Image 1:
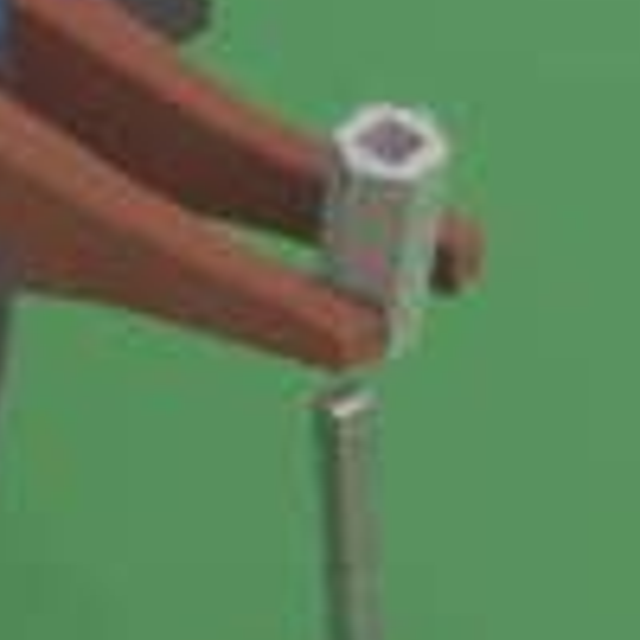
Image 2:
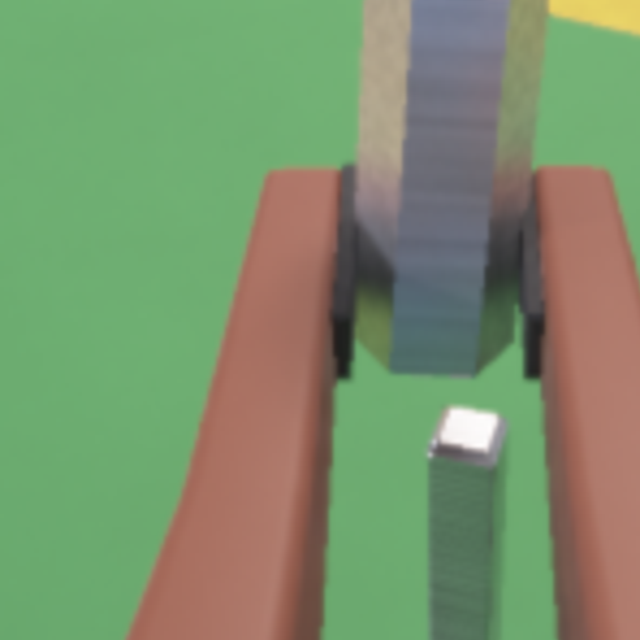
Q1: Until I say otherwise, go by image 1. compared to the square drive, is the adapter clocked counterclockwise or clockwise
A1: counterclockwise
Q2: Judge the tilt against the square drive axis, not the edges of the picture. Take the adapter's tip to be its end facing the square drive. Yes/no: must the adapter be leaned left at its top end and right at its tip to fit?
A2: yes
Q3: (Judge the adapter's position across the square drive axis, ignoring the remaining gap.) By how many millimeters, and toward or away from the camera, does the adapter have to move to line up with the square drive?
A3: 1 mm toward the camera.
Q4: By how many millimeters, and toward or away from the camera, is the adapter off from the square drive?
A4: 1 mm away from the camera.
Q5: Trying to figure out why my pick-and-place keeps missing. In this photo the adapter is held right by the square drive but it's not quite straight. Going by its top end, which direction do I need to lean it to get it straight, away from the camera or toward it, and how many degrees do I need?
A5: Away from the camera, 11°
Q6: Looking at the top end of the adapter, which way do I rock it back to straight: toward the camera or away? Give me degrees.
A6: Away from the camera, 11°
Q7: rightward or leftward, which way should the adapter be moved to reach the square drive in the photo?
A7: leftward
